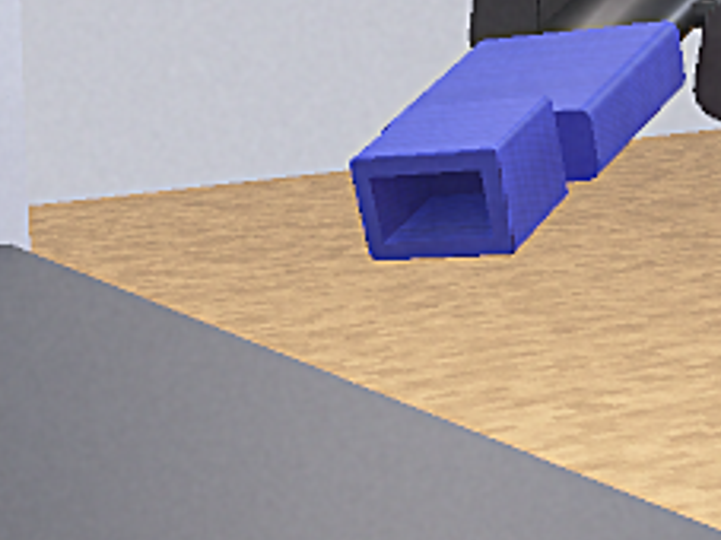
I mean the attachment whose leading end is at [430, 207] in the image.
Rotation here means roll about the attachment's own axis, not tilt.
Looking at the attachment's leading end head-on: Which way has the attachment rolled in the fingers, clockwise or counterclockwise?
counterclockwise
